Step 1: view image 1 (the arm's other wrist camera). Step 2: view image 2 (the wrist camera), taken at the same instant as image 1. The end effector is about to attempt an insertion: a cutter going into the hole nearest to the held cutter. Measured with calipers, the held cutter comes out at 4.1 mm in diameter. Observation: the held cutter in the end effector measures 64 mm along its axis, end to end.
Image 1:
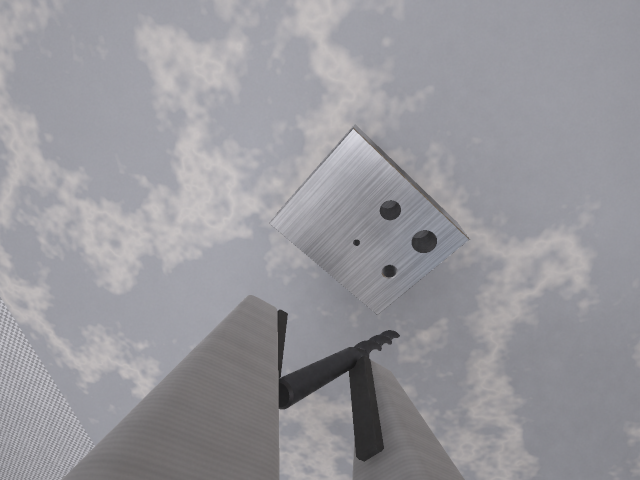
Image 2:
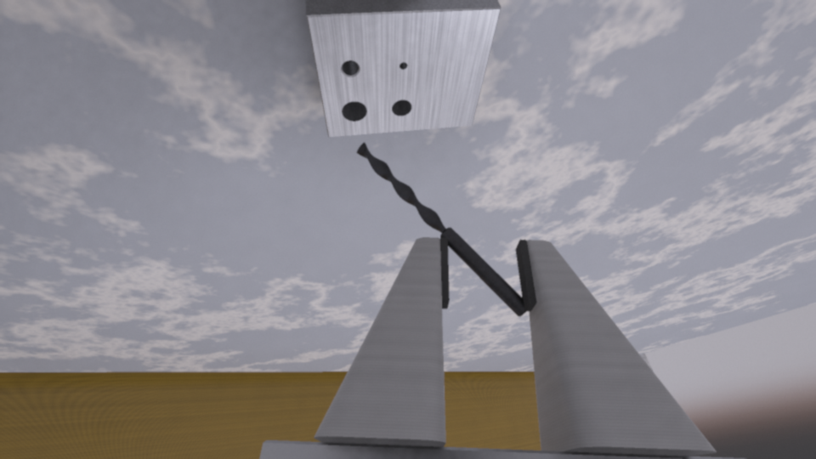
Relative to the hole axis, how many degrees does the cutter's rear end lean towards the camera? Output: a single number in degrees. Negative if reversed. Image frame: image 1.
31
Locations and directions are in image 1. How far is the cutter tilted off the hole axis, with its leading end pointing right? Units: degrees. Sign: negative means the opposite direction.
15
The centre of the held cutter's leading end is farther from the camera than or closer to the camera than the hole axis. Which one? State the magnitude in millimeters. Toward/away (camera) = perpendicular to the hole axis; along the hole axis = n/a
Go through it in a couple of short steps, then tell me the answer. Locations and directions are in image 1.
Image 1: leading end at (393, 334), hole at (389, 271)
Image 2: leading end at (360, 147), hole at (350, 69)
Let g be the gap along the axis, d the offset away from image 1's camera, and s the offset to the right in image 1
s ≈ -1.5 mm
In image 1 it looks 19.2 mm out along the axis: 0.46 g + 0.89 d + 0.01 s = 19.2
In image 2 it looks 21.0 mm out along the axis: 0.58 g - 0.52 d + 0.63 s = 21.0
Solving: g = 39.1 mm, d = 1.4 mm
Answer: farther, 1.4 mm
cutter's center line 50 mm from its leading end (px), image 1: (322, 372)
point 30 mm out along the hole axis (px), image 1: (395, 313)
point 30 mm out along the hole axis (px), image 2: (358, 130)
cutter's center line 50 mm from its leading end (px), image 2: (484, 271)
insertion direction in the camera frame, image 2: [-0.16, -0.85, 0.50]
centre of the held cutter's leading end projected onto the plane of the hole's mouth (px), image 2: (349, 64)
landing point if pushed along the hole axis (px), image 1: (386, 274)
